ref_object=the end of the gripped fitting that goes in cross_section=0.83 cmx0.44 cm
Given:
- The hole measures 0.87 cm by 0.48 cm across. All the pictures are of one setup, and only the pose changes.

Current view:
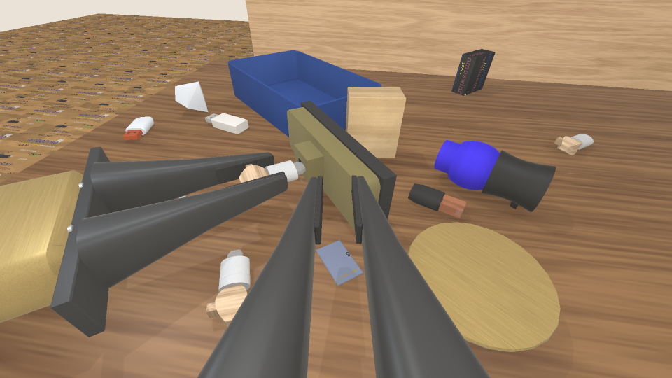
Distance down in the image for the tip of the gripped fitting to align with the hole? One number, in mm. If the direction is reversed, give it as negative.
-3
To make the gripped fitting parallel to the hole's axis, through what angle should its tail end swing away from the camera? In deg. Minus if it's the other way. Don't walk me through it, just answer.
0
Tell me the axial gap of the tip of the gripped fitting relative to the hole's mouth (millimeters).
0 mm

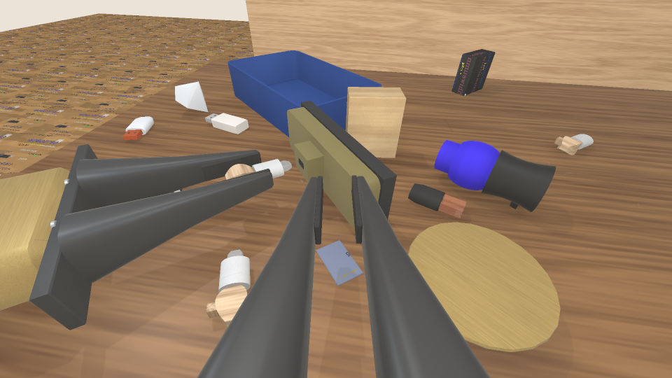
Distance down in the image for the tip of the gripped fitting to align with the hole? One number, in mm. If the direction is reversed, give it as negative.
1
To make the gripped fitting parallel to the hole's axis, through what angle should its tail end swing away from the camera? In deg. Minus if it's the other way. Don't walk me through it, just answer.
0
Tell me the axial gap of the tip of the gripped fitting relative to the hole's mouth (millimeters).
7 mm

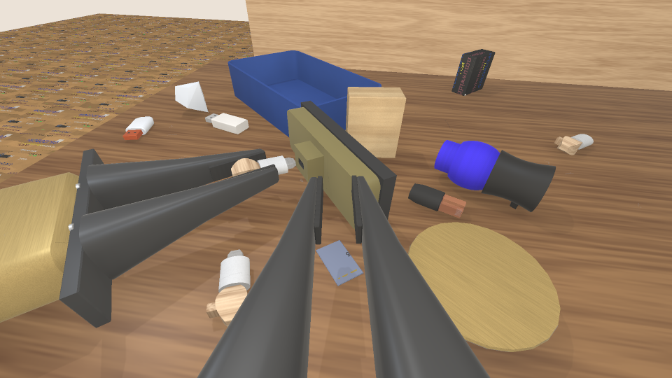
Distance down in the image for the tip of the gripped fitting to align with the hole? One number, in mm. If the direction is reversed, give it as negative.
2
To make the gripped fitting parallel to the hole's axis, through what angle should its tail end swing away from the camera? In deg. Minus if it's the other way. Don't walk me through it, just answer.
-2
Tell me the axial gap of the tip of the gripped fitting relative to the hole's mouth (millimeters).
3 mm

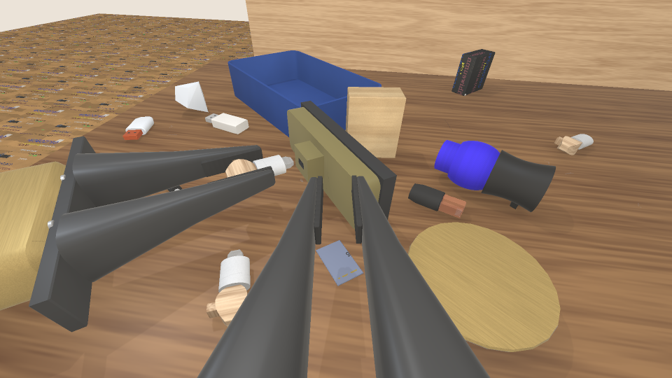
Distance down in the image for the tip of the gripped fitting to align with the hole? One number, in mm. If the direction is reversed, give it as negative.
3
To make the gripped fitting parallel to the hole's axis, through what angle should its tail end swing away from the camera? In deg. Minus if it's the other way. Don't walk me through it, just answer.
1
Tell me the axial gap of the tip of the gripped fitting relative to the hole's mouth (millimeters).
6 mm

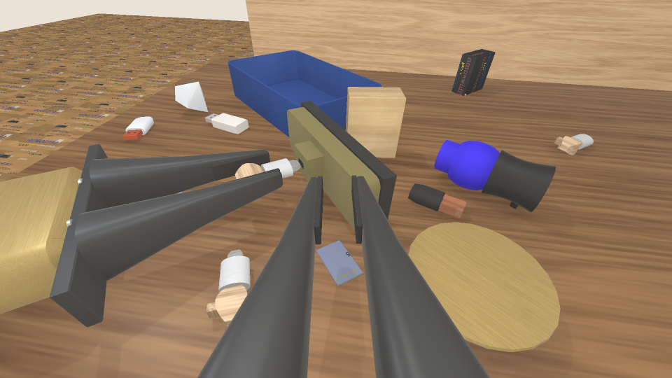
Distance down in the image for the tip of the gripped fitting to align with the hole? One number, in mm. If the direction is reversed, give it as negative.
0
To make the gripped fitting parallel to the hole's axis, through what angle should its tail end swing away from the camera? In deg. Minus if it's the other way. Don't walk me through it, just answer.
0
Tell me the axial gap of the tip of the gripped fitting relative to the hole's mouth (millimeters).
2 mm

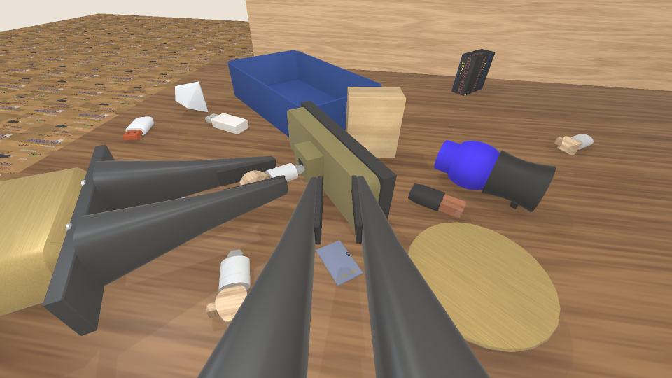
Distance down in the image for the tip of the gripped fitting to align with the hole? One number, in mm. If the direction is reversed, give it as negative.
-3
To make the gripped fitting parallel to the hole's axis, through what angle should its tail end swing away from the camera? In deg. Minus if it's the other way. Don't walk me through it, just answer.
3
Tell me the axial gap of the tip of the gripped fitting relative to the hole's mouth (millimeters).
0 mm

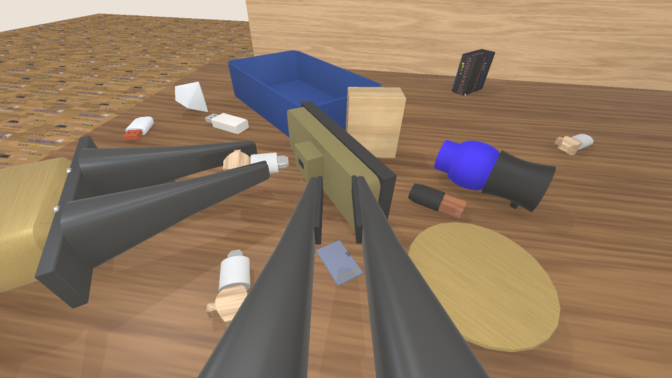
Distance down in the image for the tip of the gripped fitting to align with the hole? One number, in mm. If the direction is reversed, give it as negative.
4
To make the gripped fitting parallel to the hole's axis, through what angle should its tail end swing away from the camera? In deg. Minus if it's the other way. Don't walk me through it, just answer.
-15
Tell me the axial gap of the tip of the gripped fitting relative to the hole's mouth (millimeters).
8 mm

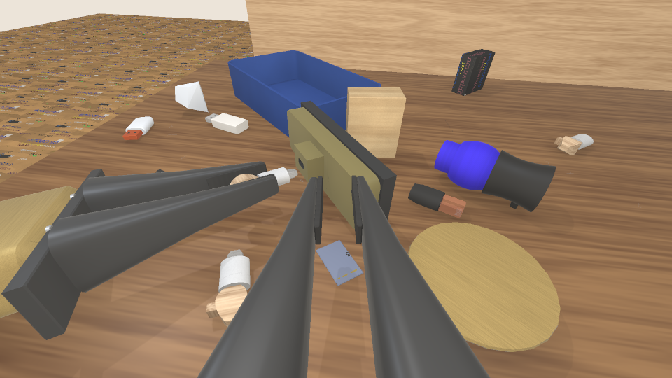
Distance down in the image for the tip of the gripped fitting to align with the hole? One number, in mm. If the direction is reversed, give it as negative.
-4
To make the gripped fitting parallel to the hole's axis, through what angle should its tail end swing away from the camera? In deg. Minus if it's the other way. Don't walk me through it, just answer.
1
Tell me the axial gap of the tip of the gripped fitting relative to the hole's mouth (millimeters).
7 mm
